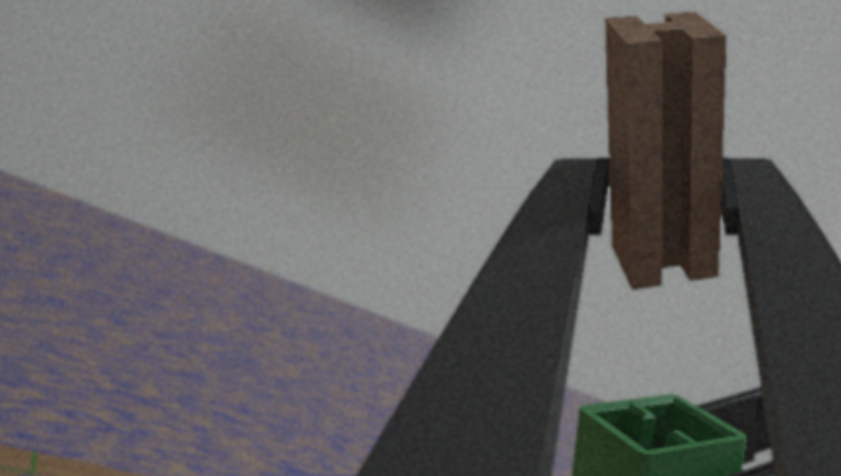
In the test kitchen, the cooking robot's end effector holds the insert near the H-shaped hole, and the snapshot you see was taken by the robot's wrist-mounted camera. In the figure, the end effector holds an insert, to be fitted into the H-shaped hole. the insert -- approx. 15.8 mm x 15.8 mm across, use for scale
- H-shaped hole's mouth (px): (661, 421)
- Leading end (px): (663, 261)
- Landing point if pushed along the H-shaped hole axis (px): (645, 411)
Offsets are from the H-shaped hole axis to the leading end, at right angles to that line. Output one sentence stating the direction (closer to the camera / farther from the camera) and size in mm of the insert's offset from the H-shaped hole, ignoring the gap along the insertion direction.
The insert is 4 mm farther from the camera.
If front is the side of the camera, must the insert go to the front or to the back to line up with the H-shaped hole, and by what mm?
To the front, 4 mm.
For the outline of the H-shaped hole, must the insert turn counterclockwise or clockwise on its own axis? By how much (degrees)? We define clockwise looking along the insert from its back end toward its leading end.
Counterclockwise, 17.9°
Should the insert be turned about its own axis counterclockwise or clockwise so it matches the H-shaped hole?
Counterclockwise
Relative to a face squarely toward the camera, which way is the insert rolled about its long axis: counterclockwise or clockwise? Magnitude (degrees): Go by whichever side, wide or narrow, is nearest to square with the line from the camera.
Counterclockwise, 15.9°
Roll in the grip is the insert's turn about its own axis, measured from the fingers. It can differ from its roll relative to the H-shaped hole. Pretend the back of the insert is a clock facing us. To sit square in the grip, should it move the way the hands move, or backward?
It should move the way the hands move, 15.9°.
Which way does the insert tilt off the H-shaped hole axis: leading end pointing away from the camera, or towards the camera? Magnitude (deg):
Away, 20.7°
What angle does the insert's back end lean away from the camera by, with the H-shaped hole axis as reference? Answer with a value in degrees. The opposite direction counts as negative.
-20.7
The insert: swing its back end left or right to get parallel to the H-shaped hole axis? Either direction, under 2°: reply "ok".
Right
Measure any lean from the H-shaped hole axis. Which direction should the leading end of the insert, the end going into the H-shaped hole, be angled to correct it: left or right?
left
